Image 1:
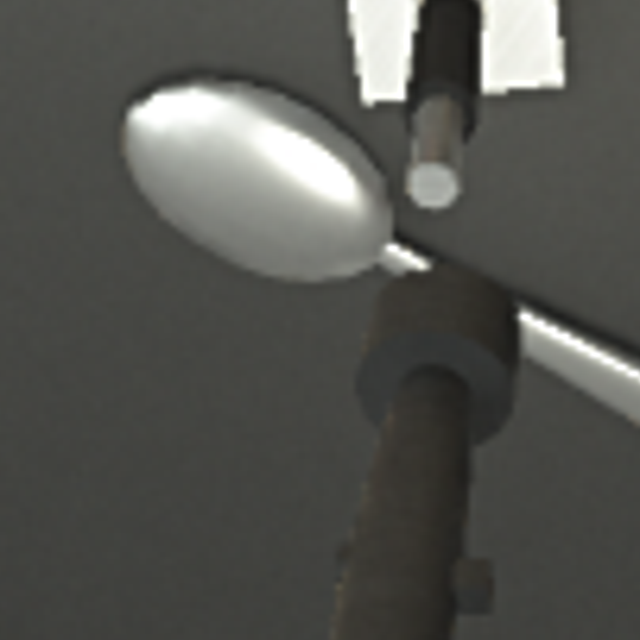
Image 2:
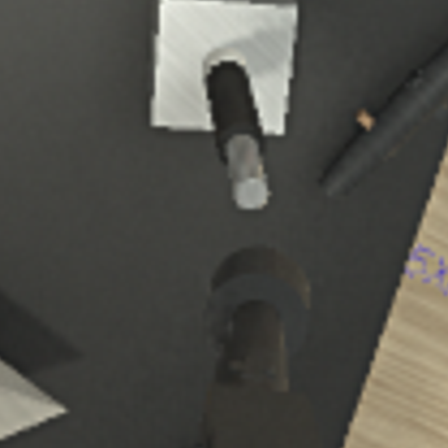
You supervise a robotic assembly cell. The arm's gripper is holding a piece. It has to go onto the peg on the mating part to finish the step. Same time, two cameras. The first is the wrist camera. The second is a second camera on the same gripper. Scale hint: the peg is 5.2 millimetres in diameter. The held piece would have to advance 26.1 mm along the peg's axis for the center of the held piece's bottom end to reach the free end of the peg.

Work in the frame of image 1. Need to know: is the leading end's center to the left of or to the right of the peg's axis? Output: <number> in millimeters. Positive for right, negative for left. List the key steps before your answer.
Leading end at [446, 324], peg at [434, 187]
Gap along the axis ≈ 26.1 mm
Pushed straight on, it lands at [455, 197]
Its miss has a component of 22.2 px right
Scale that way ≈ 10.02 px/mm
Offset = 22.2 / 10.02 = 2.2 mm
So: 2.2
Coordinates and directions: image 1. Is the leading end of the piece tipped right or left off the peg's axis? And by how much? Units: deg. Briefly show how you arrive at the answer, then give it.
Leading end at [446, 324]
30 mm back along its center line: [405, 563]
If it were straight, that would be at [433, 517]
The difference has a component of 24.8 px left
At about 13.13 px/mm, that's 24.8 / 13.13 = 1.9 mm
Its back end leans asin(1.9 / 30) = 4° that way, so its leading end points right
So: Right, 4°
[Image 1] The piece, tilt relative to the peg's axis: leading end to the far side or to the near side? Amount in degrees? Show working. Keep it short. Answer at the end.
If it were straight, the piece would be seen about 29° from end-on
It's seen about 39° from end-on
Its back end leans 39 - 29 = 10° to the far side, so its leading end points to the near side
So: Near side, 10°
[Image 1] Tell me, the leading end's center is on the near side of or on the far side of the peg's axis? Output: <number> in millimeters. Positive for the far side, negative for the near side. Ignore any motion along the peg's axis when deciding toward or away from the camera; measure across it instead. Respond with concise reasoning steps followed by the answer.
Image 1: leading end at [446, 324], peg at [434, 187]
Image 2: leading end at [259, 291], peg at [251, 195]
Let g be the gap along the axis, d the offset away from image 1's camera, and s the offset to the right in image 1
s ≈ 2.2 mm
In image 1 it looks 11.9 mm out along the axis: 0.43 g + 0.9 d - 0.01 s = 11.9
In image 2 it looks 13.0 mm out along the axis: 0.45 g - 0.42 d + 0.79 s = 13.0
Solving: g = 25.9 mm, d = 0.9 mm
So: 0.9
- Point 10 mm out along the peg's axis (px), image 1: [430, 232]
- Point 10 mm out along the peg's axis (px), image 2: [258, 225]
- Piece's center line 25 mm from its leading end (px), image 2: [251, 377]
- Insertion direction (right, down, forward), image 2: [-0.14, -0.49, 0.86]
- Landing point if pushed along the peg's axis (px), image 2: [242, 206]
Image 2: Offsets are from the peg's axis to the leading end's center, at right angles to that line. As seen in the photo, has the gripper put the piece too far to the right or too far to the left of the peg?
It has put it too far to the left.
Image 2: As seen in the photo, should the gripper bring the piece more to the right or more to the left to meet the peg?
It should bring it more to the right.
